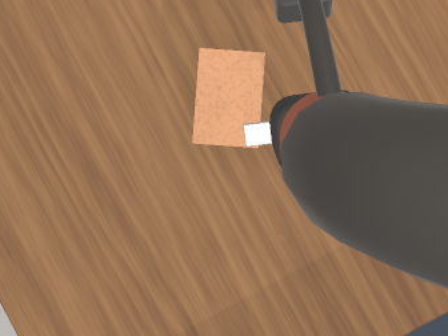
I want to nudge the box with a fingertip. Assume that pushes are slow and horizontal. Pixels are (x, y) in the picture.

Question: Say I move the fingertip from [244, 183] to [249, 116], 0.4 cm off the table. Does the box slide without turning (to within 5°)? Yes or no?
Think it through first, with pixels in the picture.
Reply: In the picture, it goes mostly up.
The center of mass is at [229, 100].
The push's line passes right of the center of mass.
Pushing up, right of the center of mass, turns it counterclockwise.
Answer: No
